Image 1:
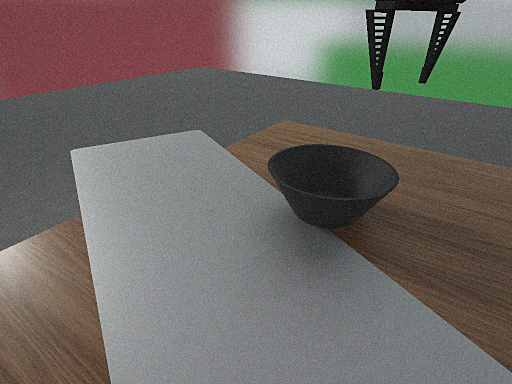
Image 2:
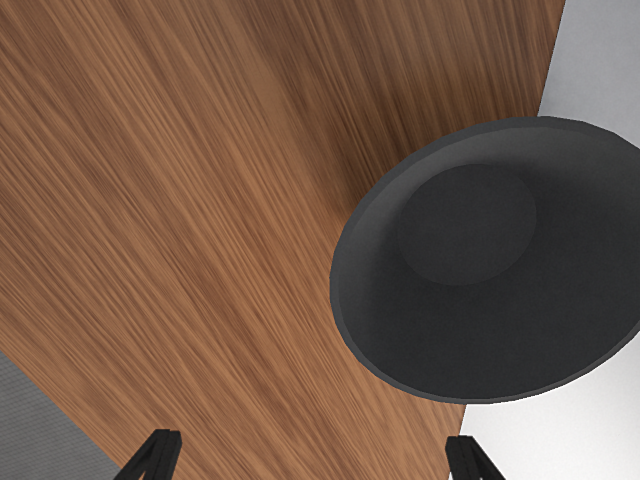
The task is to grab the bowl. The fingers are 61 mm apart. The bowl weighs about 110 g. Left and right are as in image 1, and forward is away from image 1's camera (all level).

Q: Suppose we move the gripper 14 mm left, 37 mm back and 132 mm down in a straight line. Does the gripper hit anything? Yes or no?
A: Yes
